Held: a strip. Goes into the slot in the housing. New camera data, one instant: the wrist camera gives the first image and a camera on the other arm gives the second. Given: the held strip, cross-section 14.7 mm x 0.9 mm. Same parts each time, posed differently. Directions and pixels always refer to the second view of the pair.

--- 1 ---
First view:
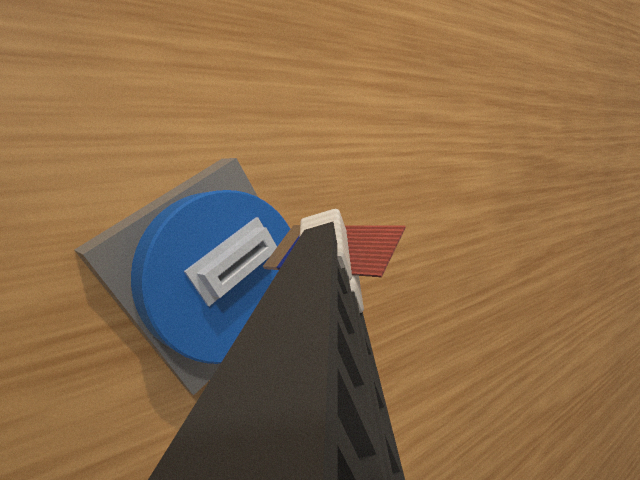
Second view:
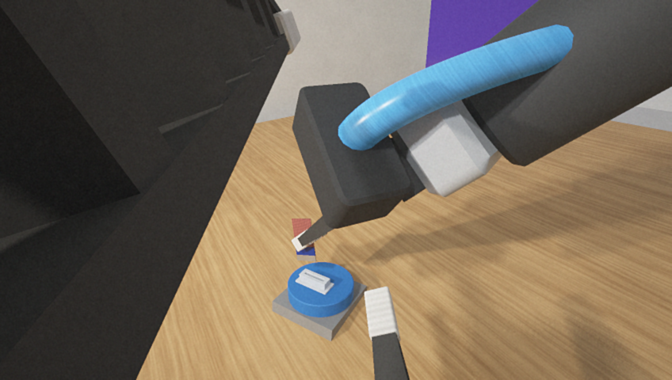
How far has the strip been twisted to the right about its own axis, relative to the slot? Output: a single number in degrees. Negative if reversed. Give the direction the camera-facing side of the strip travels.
6.2
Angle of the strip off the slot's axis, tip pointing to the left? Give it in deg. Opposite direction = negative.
-5.5
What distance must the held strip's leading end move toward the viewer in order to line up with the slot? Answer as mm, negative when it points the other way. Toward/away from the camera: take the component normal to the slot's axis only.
1
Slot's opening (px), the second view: x=314, y=276
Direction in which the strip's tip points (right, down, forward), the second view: [0.12, 0.98, 0.17]

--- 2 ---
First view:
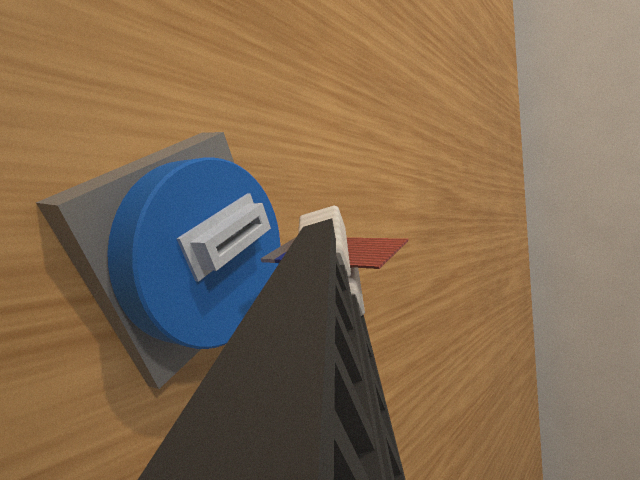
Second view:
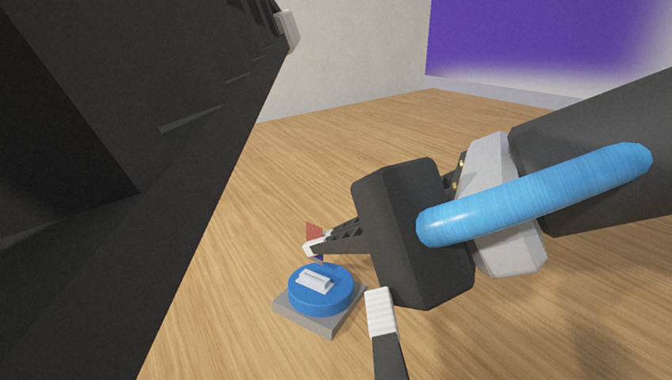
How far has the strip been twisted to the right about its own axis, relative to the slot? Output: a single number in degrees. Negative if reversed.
-7.6
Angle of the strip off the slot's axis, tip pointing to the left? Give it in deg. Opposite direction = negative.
0.0
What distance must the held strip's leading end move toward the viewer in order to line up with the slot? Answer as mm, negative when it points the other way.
6
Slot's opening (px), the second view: x=314, y=276
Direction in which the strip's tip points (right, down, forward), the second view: [0.00, 0.91, 0.42]

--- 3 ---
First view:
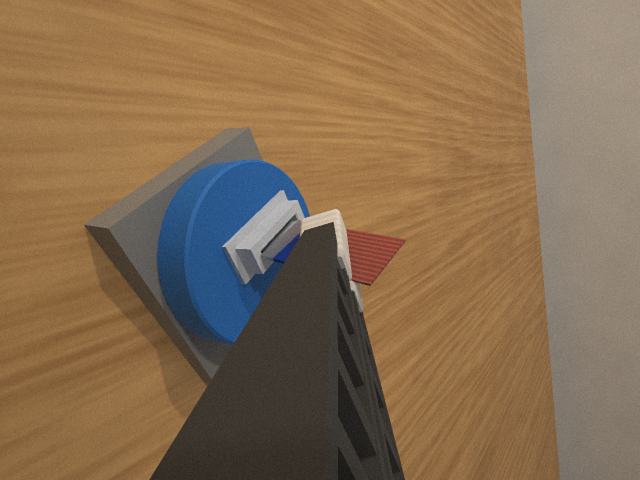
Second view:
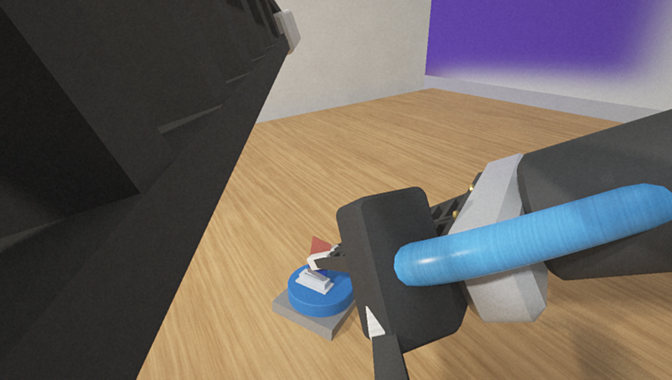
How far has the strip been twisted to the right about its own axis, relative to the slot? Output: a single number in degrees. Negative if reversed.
0.0
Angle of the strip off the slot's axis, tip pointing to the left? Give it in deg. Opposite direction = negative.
8.6
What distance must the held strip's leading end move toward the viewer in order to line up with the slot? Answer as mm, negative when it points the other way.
-1
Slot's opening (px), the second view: x=314, y=276
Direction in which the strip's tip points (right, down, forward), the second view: [-0.15, 0.90, 0.42]

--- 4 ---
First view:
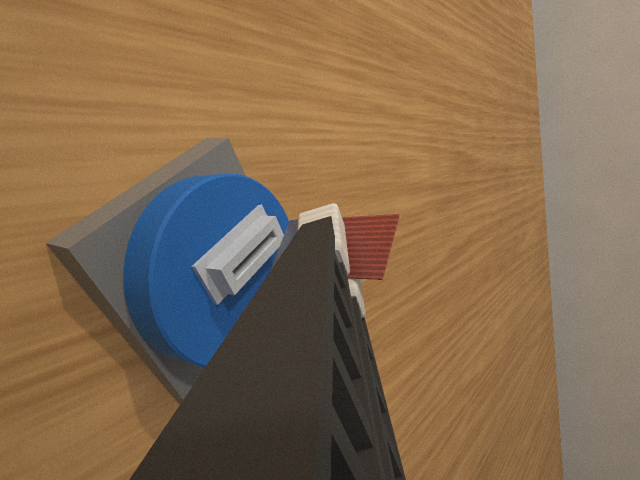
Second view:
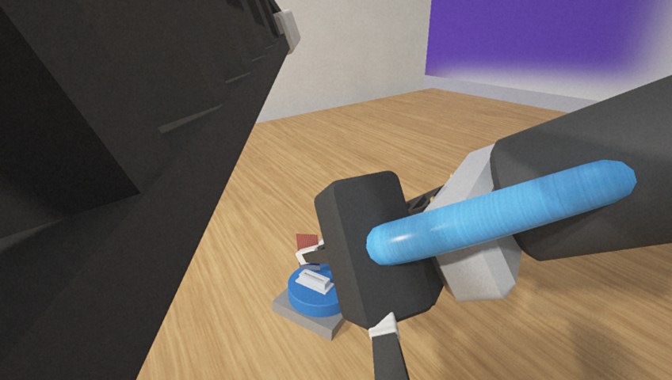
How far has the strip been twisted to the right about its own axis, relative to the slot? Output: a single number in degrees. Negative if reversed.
23.7
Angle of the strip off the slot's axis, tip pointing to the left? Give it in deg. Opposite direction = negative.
-2.2
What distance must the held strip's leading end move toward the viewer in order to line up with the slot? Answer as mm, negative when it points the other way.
5
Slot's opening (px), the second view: x=314, y=276
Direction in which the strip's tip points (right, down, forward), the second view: [0.04, 0.88, 0.47]

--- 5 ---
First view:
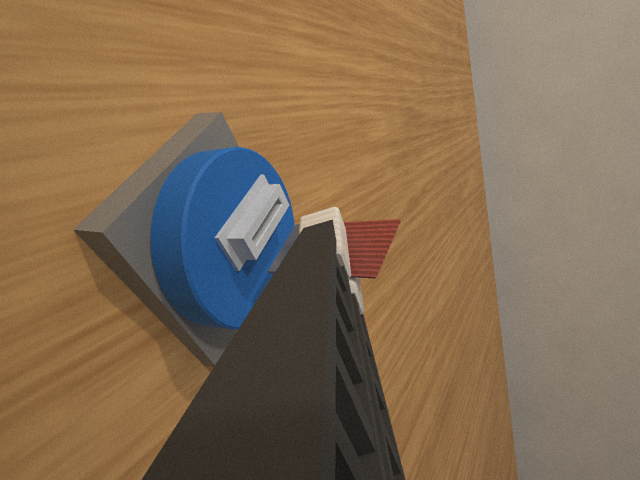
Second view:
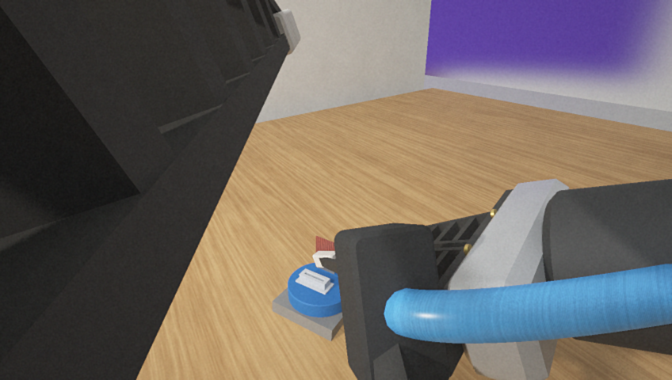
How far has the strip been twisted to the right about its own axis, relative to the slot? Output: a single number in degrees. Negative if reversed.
6.3
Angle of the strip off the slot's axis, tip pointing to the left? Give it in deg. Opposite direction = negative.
1.9
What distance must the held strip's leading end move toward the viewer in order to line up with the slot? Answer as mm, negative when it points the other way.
-1
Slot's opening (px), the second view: x=314, y=276
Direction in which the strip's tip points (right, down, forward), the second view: [-0.04, 0.79, 0.61]

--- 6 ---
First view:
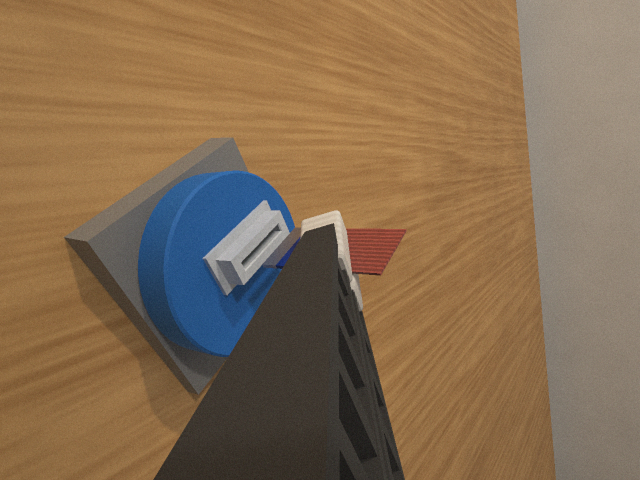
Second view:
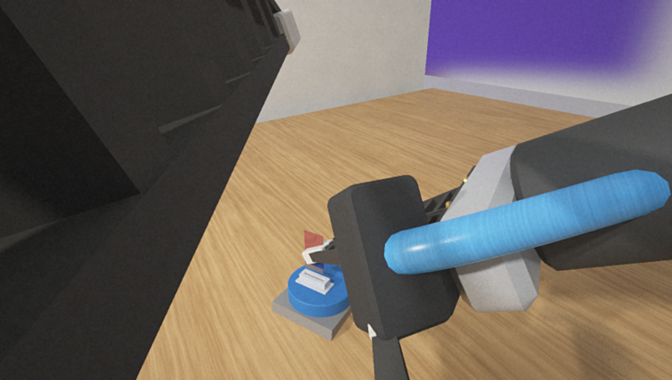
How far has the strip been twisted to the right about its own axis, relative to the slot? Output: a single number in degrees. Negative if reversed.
0.0
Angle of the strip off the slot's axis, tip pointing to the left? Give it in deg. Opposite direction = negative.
0.0
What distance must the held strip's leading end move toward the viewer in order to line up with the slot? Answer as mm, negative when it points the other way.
0
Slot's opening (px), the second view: x=314, y=276
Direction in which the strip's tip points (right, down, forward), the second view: [0.00, 0.91, 0.42]
